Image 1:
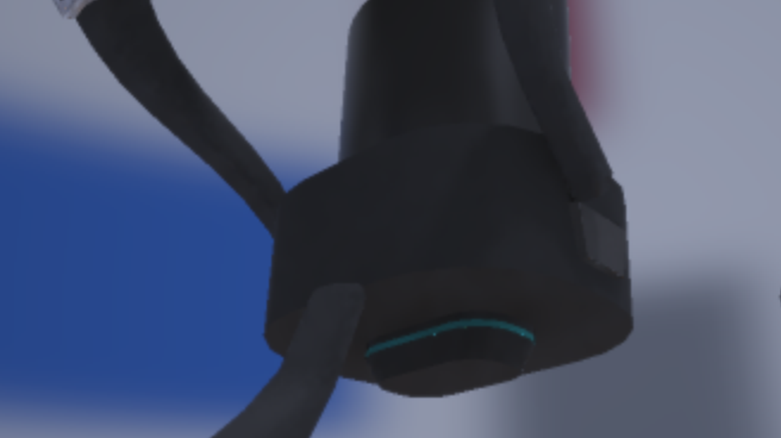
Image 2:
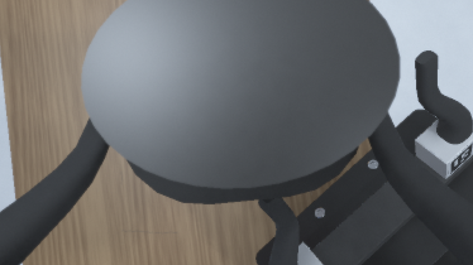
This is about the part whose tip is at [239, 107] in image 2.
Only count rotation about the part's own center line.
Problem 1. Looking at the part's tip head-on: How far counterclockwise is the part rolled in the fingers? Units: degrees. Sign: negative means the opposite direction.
-5
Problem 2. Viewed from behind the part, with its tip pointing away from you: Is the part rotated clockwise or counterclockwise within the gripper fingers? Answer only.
counterclockwise
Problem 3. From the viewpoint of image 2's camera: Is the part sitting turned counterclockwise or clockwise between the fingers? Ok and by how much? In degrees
counterclockwise, 5°
